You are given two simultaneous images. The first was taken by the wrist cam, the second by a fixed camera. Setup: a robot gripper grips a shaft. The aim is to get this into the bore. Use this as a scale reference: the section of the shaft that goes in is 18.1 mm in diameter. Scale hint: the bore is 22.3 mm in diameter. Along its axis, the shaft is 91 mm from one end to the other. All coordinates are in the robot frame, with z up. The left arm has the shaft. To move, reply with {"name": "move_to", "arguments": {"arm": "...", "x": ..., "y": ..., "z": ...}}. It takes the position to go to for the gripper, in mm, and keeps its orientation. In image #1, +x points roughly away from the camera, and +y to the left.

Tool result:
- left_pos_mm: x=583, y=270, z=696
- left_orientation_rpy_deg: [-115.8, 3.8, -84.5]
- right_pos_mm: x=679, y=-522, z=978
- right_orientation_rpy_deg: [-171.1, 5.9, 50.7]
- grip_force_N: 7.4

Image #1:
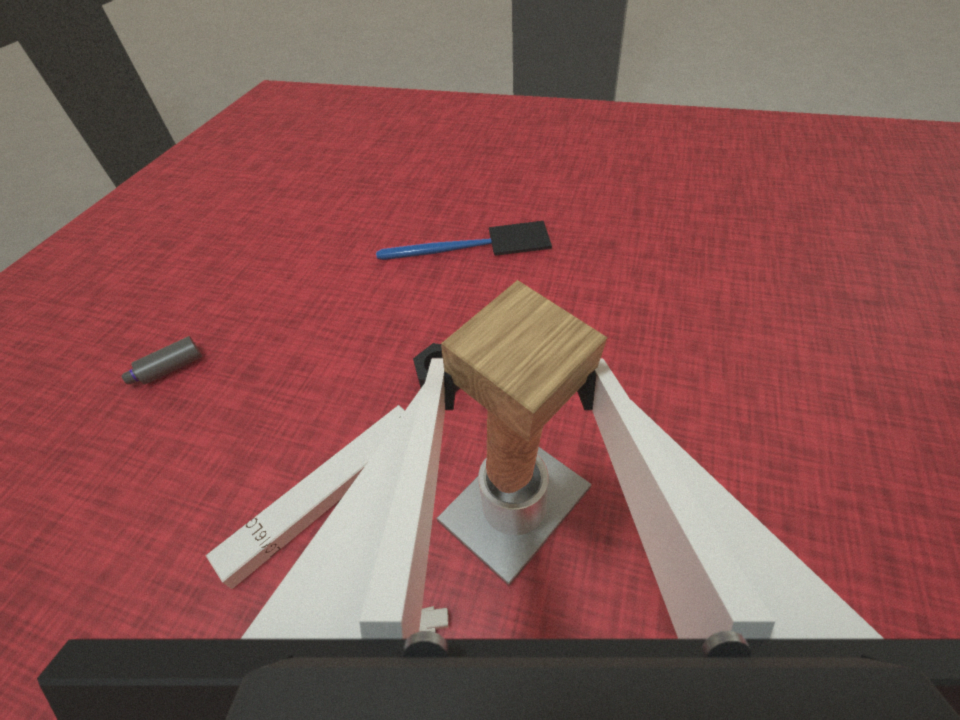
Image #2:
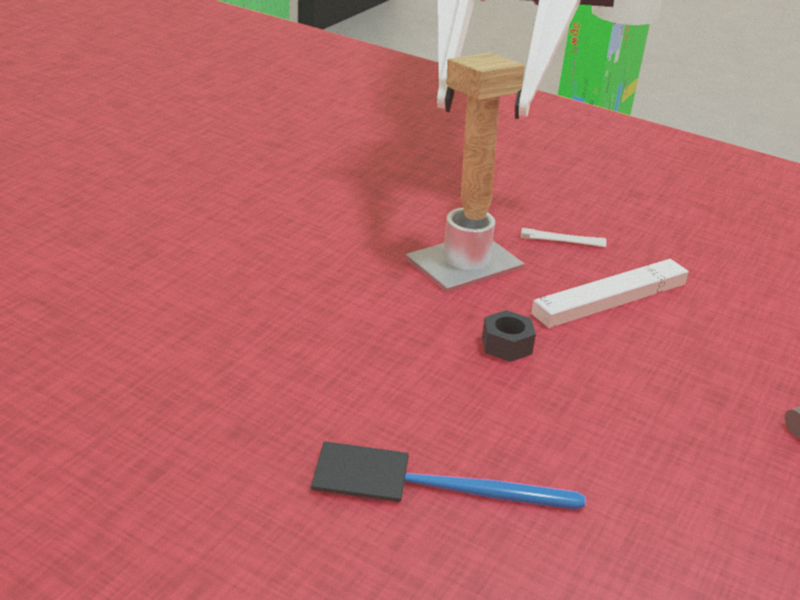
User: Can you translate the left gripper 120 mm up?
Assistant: {"name": "move_to", "arguments": {"arm": "left", "x": 583, "y": 270, "z": 816}}
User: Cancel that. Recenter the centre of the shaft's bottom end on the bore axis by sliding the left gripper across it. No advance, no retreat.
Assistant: {"name": "move_to", "arguments": {"arm": "left", "x": 585, "y": 268, "z": 696}}
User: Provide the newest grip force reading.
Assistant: 7.4 N
